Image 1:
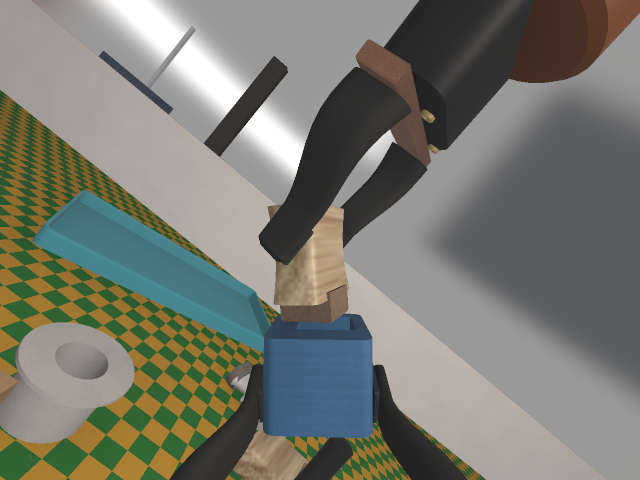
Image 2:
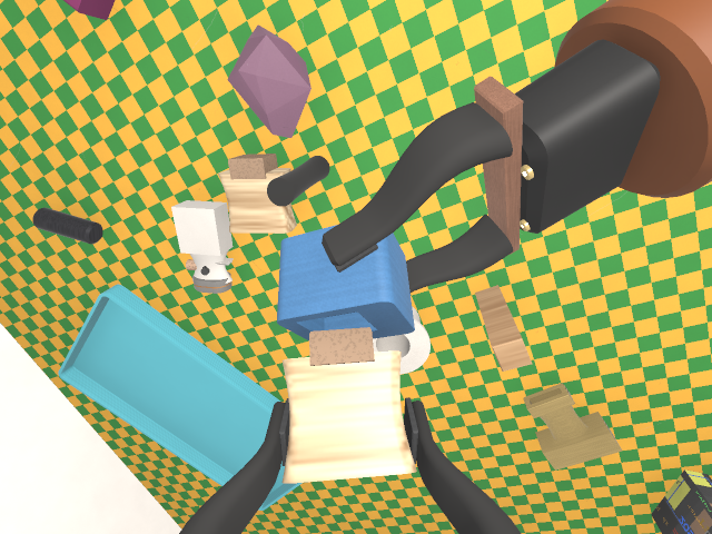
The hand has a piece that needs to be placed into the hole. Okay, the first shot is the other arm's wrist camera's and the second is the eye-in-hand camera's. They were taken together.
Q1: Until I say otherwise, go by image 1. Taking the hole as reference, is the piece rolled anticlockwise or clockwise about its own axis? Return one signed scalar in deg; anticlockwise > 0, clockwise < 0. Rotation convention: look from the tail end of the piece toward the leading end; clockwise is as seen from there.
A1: -21
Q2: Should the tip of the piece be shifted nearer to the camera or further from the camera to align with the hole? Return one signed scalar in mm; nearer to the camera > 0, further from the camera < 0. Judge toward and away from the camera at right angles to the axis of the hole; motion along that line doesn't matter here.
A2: +1
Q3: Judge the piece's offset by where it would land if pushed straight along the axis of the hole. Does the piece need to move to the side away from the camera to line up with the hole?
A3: No
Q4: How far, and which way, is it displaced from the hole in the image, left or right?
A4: 4 mm left
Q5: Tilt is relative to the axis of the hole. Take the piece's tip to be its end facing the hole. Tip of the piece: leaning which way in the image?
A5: Right
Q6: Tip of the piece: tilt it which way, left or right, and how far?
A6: 4° to the left
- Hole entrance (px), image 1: (325, 322)
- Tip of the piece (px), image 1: (316, 316)
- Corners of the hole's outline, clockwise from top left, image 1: (301, 316), (350, 317), (354, 329), (297, 329)
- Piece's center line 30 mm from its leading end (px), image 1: (311, 245)
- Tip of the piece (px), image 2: (340, 336)
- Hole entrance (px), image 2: (338, 326)
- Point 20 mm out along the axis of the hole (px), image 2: (340, 381)
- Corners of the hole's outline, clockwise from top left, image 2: (298, 322), (356, 312), (376, 330), (324, 338)
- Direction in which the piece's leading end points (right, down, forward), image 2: [-0.07, -0.91, 0.40]
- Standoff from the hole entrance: 2 mm
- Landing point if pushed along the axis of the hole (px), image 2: (340, 329)
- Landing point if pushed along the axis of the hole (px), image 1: (316, 321)
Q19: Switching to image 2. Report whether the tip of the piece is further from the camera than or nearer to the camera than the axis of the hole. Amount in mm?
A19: Further, 4 mm
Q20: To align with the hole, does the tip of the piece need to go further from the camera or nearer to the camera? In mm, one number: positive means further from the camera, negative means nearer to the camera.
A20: -4
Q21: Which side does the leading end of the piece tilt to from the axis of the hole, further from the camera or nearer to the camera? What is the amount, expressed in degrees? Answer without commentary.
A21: Nearer, 4 deg
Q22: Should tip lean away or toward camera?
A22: away
